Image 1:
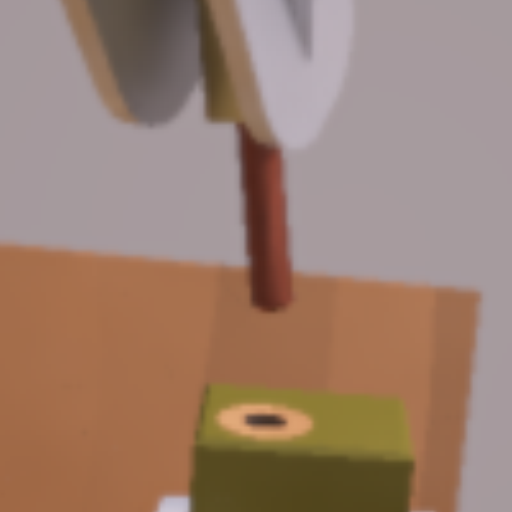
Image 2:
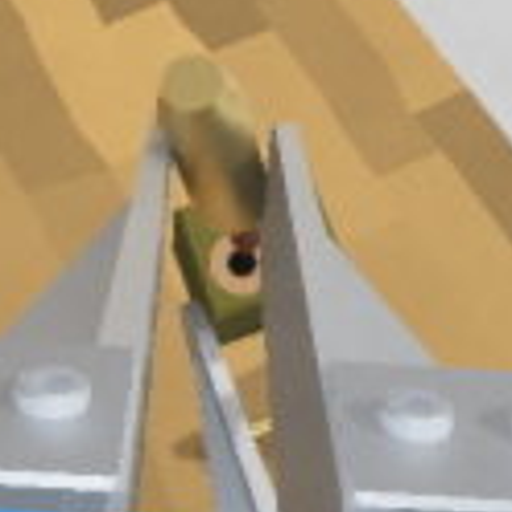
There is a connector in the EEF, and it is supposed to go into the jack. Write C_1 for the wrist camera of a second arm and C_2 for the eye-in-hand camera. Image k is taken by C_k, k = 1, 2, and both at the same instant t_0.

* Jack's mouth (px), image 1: (264, 421)
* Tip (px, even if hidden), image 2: (246, 239)
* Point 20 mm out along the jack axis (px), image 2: (251, 220)
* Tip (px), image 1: (272, 308)
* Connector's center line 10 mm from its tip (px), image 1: (264, 202)
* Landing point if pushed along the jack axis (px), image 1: (263, 421)
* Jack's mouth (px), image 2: (242, 262)
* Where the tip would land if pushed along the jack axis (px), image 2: (241, 262)
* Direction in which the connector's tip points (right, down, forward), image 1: [0.07, 0.98, 0.19]
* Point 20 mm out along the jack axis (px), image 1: (280, 216)
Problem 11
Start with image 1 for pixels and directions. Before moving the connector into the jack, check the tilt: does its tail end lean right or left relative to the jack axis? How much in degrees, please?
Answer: 9° left
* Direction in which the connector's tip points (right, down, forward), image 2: [0.10, 0.51, 0.86]
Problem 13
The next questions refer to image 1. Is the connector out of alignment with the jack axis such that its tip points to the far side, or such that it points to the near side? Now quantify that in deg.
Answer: 4° to the near side
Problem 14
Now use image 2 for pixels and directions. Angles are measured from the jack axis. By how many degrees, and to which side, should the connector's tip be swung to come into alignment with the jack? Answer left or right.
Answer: 9 degrees, left
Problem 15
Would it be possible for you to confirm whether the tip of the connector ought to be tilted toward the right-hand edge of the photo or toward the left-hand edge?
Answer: It ought to be tilted toward the left-hand edge.
